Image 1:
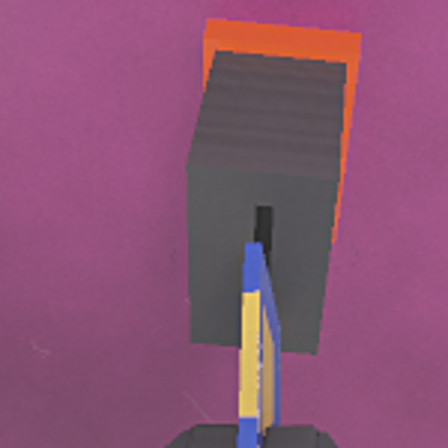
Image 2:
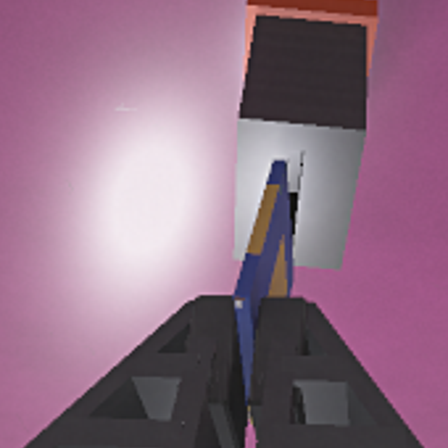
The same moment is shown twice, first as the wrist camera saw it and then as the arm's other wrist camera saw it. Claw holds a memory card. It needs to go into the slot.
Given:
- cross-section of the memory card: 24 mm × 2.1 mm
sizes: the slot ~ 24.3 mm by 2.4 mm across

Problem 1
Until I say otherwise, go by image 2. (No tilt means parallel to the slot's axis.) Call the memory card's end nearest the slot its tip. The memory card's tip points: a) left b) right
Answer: b
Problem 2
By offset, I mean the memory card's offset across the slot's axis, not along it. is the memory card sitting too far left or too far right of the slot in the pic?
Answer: too far left
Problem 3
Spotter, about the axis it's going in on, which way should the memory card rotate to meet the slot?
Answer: Clockwise
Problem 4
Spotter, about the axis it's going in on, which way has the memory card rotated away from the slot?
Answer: Counterclockwise
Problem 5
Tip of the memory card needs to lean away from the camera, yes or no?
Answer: No
